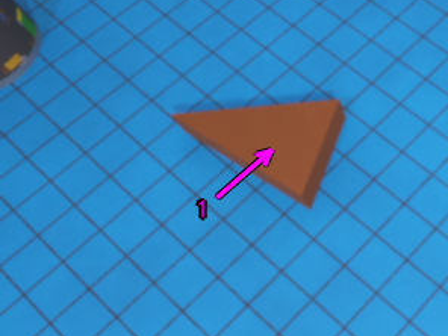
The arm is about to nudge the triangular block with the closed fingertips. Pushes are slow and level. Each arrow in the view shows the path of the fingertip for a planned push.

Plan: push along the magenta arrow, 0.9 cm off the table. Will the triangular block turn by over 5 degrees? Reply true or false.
false
